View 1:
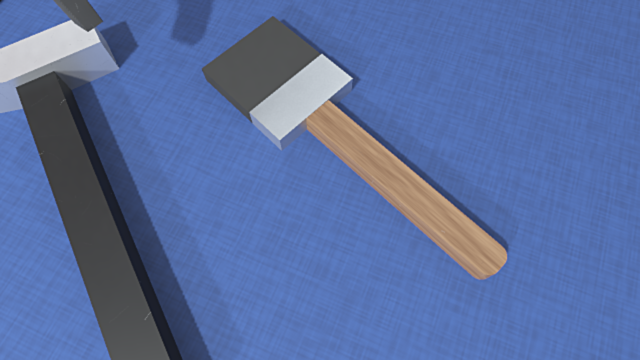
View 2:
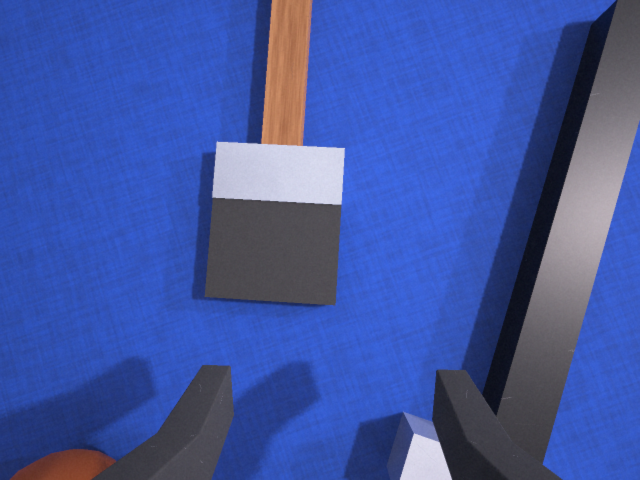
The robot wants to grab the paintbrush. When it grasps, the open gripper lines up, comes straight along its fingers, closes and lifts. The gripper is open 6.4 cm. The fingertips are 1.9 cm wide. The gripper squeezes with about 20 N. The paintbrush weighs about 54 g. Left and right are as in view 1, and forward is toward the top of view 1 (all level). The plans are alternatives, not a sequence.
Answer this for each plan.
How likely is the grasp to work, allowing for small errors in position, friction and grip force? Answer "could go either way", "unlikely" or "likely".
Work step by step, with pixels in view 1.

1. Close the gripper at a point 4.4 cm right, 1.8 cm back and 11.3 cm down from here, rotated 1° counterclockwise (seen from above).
Open fingertips: [229, 152] and [290, 96]
Their height above the table: -5.1 cm
Way in: a finger hits the paintbrush at [262, 24].
Answer: unlikely

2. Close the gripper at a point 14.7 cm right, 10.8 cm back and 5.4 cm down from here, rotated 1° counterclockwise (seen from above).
Open fingertips: [391, 254] and [463, 169]
Their height above the table: 0.8 cm
Way in: clear.
The fingers overlap it by 0.8 cm from their tips.
Width at the pads: 1.8 cm
Once gripped, the pads press on it head-on.
Weight: about 54 g
Center of mass: [320, 117]
The pads can hold that.
Answer: likely

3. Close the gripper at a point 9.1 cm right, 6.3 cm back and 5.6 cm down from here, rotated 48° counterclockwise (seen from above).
Open fingertips: [318, 93] and [330, 190]
Their height above the table: 0.6 cm
Way in: a finger hits the paintbrush at [296, 76].
Answer: unlikely

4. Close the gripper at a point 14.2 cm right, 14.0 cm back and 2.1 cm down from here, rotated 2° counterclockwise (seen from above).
Open fingertips: [397, 315] and [482, 203]
Their height above the table: 4.1 cm
Way in: clear.
Between the pads: nothing. They close 2.7 cm short of it.
Answer: unlikely

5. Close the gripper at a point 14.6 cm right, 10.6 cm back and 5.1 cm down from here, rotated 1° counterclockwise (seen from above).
Open fingertips: [390, 251] and [463, 165]
Their height above the table: 1.1 cm
Way in: clear.
The fingers overlap it by 0.5 cm from their tips.
Width at the pads: 1.8 cm
Once gripped, the pads press on it about 5° from head-on.
Weight: about 54 g
Center of mass: [320, 117]
The pads can hold that.
Answer: likely

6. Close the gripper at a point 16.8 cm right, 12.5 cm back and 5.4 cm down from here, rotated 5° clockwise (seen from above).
Open fingertips: [433, 285] and [514, 202]
Their height above the table: 0.8 cm
Way in: clear.
The fingers overlap it by 0.7 cm from their tips.
Width at the pads: 1.8 cm
Once gripped, the pads press on it head-on.
Weight: about 54 g
Center of mass: [320, 117]
The pads can hold that.
Answer: likely
